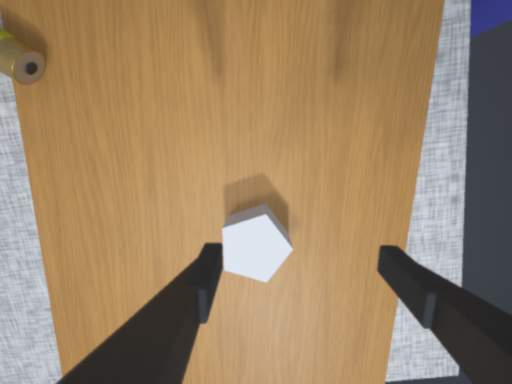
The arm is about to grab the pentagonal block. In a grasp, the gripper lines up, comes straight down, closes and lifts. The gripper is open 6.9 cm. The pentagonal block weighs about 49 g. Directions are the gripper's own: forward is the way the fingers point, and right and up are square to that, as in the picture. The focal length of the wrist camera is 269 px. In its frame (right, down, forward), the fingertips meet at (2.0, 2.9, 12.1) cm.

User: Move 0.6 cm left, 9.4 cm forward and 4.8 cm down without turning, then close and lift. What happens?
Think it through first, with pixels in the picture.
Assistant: Open fingertips: (233, 257) and (317, 258)
Their height above the table: 0.7 cm
Way in: a finger hits the pentagonal block at (224, 262).
Answer: A finger hits the pentagonal block on the way in.
